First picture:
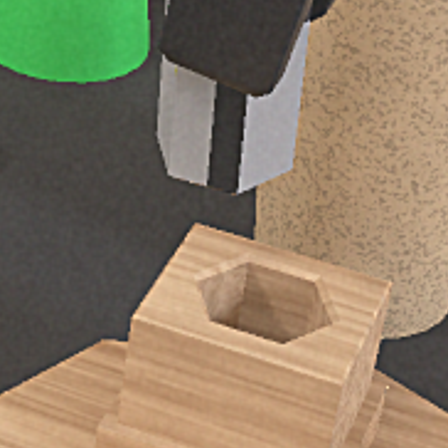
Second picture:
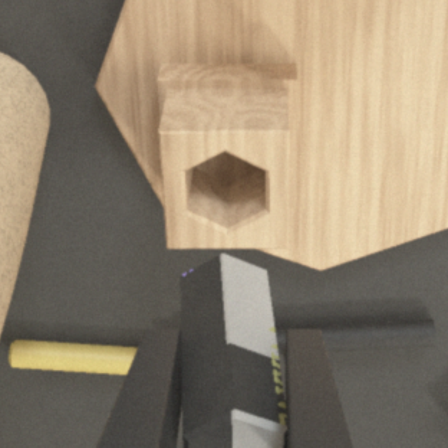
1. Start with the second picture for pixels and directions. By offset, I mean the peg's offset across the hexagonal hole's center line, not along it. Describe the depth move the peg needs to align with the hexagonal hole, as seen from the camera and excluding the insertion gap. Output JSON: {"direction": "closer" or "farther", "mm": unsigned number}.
{"direction": "closer", "mm": 8.2}
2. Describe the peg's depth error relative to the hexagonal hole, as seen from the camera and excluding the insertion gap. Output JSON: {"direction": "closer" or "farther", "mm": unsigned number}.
{"direction": "farther", "mm": 8.2}
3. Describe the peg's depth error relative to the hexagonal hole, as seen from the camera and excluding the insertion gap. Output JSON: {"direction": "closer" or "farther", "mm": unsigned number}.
{"direction": "farther", "mm": 8.2}
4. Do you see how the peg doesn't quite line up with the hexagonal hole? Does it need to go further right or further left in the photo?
It needs to go further left.
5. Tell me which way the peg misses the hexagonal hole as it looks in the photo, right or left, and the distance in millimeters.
Right, 1.0 millimeters
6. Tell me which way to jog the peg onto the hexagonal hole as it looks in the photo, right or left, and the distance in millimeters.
Left, 1.0 millimeters
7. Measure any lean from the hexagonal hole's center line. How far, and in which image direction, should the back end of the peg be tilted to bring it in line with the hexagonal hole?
6° to the left
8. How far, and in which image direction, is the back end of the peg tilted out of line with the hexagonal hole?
6° to the right
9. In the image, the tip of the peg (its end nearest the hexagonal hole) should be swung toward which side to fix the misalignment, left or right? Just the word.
right
